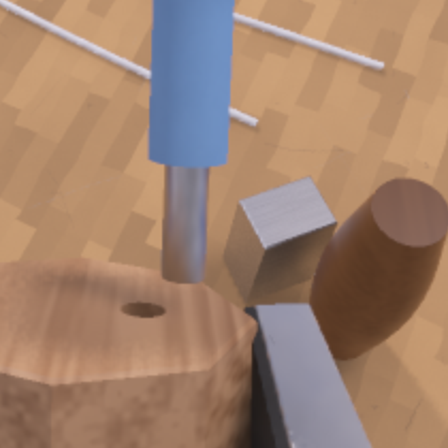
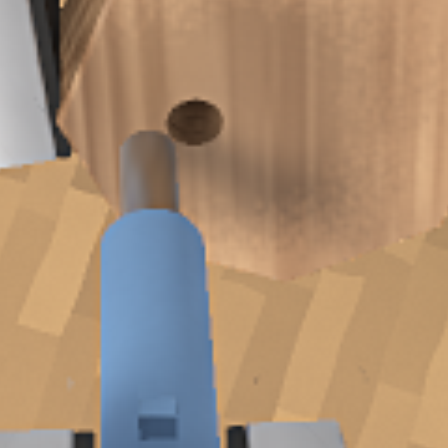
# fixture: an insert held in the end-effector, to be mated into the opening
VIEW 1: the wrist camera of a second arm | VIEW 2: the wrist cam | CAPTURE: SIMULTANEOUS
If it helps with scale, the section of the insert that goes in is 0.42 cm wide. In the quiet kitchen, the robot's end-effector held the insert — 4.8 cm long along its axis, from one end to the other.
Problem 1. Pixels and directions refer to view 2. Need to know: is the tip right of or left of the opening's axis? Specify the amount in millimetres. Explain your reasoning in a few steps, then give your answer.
Tip at (148, 151), opening at (194, 122)
Gap along the axis ≈ 3.5 mm
Pushed straight in, it lands at (147, 123)
Its miss has a component of 47.5 px left
Scale that way ≈ 12.83 px/mm
Offset = 47.5 / 12.83 = 3.7 mm
Final answer: Left, 3.7 mm
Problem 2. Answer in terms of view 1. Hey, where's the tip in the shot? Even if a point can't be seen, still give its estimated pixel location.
(182, 277)
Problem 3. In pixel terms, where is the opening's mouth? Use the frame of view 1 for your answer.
(142, 309)
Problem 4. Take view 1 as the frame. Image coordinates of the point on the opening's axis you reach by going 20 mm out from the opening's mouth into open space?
(149, 105)
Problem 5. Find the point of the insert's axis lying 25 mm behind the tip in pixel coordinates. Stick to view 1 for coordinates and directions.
(192, 16)
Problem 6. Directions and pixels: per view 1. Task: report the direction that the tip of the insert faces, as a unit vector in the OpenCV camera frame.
[-0.01, 0.99, 0.14]
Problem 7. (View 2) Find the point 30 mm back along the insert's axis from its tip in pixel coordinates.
(160, 441)
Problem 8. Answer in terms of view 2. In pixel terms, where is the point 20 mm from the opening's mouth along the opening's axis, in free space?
(208, 295)
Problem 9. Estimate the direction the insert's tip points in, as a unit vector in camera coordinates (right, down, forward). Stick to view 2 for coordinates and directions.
[0.01, -0.57, 0.82]
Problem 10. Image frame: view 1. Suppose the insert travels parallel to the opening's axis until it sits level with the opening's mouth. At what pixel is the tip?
(181, 312)
